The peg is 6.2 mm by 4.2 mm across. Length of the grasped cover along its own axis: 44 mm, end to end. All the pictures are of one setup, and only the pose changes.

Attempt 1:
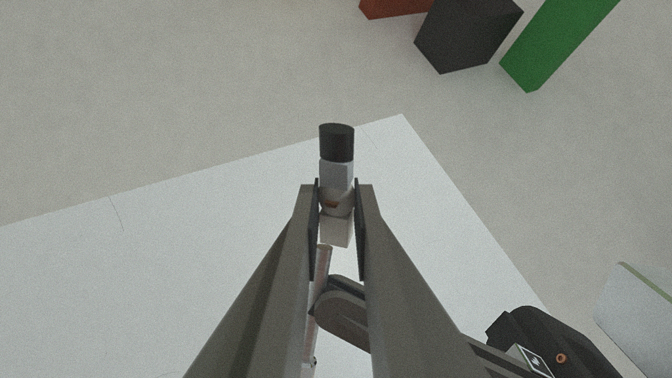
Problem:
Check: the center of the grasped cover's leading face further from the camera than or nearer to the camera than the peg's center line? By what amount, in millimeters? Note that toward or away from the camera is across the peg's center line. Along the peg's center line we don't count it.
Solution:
0.3 mm further

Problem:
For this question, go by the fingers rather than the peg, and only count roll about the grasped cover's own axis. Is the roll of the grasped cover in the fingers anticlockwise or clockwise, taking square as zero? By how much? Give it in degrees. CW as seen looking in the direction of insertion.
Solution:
17° clockwise

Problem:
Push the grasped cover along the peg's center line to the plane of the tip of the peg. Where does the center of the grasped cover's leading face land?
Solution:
(334, 248)

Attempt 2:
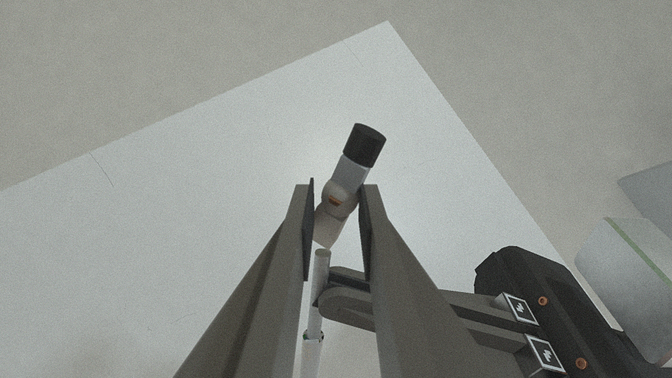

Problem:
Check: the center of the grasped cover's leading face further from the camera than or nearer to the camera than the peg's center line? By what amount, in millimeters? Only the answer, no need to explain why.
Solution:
0.5 mm nearer

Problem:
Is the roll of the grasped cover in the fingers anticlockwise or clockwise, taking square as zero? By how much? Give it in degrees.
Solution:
25° clockwise

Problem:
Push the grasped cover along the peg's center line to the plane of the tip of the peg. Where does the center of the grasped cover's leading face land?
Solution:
(319, 253)

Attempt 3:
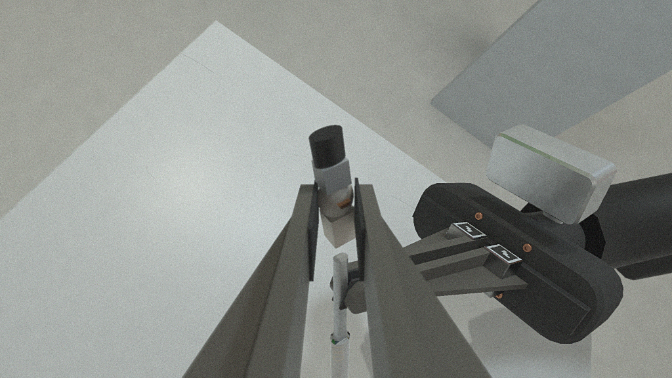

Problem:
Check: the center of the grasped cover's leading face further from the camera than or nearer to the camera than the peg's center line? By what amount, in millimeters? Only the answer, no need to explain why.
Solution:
1.3 mm nearer

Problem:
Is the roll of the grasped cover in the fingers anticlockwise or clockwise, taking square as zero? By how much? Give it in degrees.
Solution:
32° anticlockwise

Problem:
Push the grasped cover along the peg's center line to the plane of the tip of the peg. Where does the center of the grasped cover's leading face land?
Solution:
(341, 260)

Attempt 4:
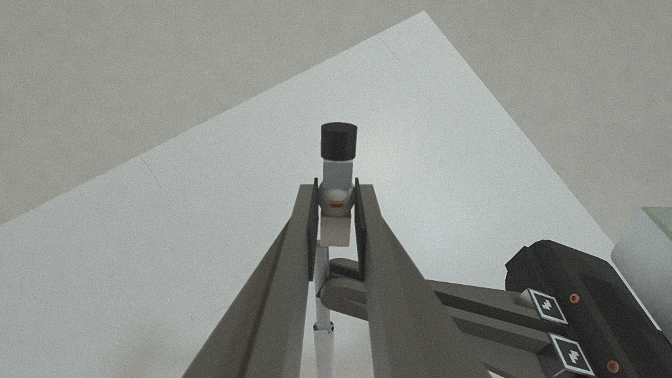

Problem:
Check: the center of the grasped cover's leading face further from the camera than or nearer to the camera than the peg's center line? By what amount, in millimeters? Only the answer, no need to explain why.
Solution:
3.7 mm nearer

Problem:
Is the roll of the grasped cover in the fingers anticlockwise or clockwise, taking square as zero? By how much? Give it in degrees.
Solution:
0°

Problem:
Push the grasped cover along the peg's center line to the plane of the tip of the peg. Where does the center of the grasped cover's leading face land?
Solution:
(334, 250)

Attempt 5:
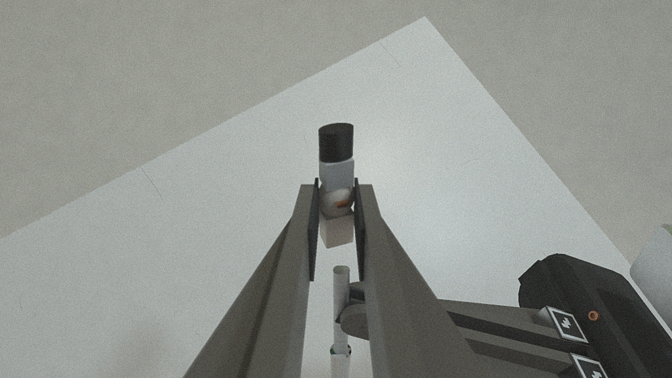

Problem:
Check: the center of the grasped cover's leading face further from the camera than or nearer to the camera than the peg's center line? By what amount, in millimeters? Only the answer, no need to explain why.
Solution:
5.6 mm further

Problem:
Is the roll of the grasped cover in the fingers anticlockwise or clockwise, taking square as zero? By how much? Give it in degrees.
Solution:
20° anticlockwise

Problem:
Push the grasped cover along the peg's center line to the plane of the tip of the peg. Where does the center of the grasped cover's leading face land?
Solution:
(336, 258)

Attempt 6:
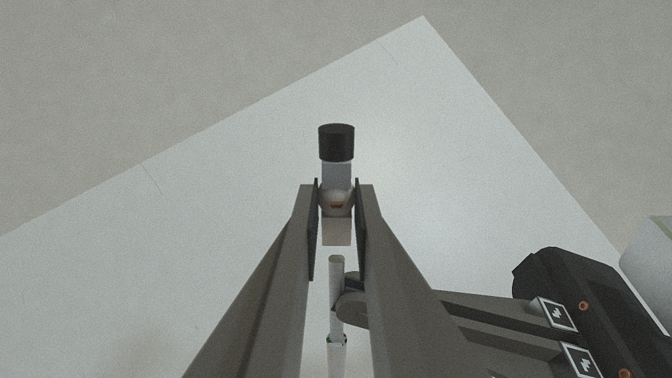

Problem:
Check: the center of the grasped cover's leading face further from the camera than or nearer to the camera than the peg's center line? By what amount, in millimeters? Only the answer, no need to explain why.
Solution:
0.0 mm

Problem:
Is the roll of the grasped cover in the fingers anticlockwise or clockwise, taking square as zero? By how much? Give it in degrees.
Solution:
0°

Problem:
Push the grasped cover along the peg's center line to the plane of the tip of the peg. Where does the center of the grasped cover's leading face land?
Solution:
(336, 258)
